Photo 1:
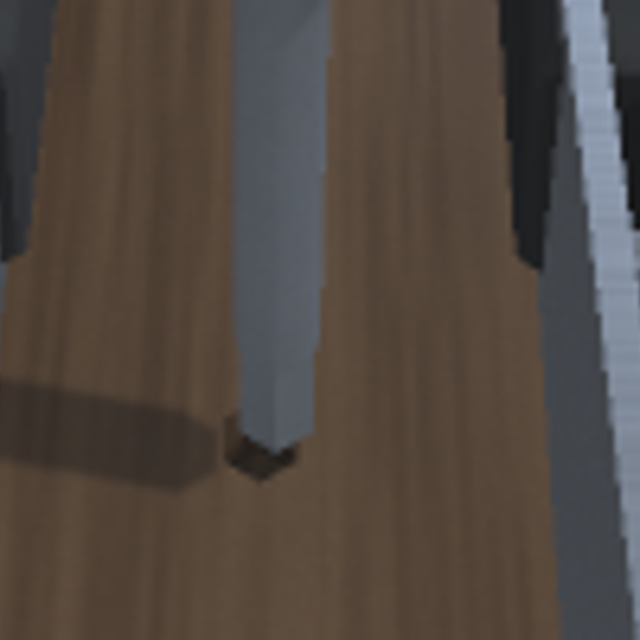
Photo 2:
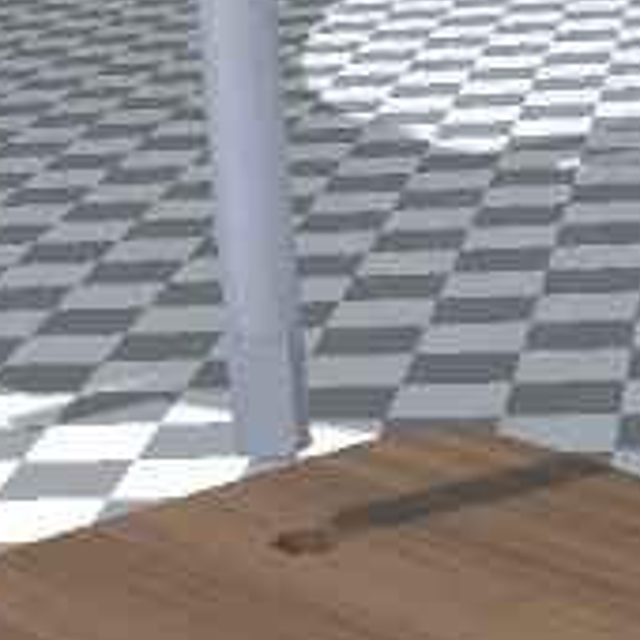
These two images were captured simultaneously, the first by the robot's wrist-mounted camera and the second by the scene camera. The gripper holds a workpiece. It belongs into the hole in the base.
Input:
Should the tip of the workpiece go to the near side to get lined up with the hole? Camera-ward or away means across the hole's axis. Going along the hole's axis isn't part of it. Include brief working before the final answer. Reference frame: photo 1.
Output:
Photo 1: bottom at (276, 413), hole at (260, 439)
Photo 2: bottom at (273, 451), hole at (309, 541)
Let g be the gap along the axis, d the offset away from photo 1's camera, and s the offset to the right in photo 1
s ≈ 1.1 mm
In photo 1 it looks 1.6 mm out along the axis: 0.5 g + 0.87 d = 1.6
In photo 2 it looks 6.9 mm out along the axis: 0.94 g - 0.27 d - 0.2 s = 6.9
Solving: g = 7.0 mm, d = -2.2 mm
Answer: no
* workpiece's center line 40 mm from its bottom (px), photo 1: (281, 51)
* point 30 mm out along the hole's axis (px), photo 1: (262, 187)
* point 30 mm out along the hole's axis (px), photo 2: (278, 159)
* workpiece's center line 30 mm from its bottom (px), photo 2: (241, 68)
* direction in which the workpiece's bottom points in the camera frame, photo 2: [0.09, 0.99, 0.14]
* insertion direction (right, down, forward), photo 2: [0.09, 0.99, 0.14]
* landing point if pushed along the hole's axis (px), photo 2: (281, 538)
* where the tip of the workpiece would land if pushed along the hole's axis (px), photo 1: (275, 468)
